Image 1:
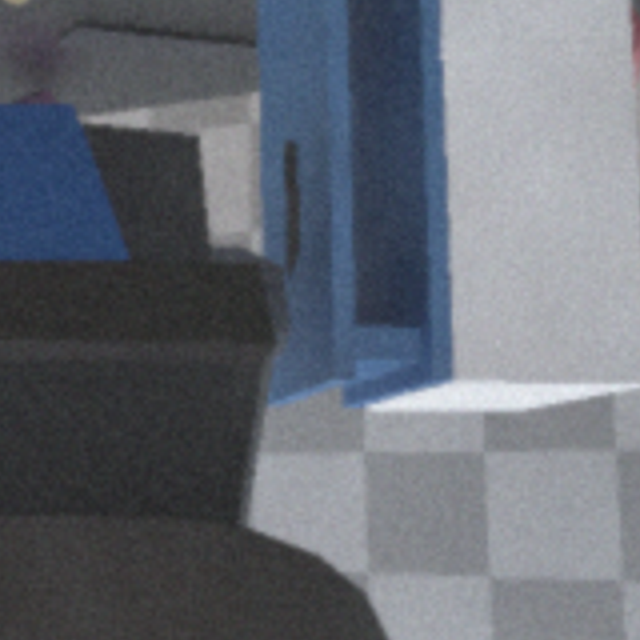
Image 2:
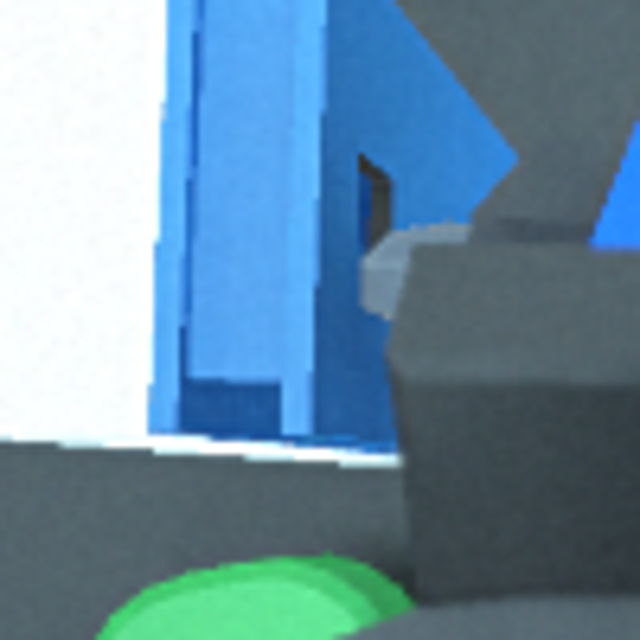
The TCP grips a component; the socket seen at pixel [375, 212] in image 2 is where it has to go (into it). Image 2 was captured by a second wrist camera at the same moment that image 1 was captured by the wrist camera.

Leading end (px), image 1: (281, 305)
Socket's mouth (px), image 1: (292, 205)
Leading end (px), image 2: (375, 271)
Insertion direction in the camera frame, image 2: [-1.00, -0.01, 0.00]
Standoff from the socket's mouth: 2.2 mm
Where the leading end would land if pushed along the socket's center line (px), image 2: (342, 270)
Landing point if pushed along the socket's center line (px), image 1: (305, 305)
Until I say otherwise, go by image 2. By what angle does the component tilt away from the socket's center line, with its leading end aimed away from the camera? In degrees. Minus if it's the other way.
1
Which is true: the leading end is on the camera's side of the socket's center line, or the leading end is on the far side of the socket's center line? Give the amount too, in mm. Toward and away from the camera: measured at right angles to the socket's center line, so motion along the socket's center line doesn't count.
Camera's side, 11.2 mm
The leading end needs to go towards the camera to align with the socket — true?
No
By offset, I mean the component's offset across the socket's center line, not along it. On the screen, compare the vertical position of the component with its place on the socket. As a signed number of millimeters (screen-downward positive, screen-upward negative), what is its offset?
+4.1 mm
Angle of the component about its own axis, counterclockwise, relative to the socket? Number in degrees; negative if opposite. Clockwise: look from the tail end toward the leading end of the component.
20
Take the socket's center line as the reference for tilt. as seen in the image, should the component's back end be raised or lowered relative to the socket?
it should be raised.
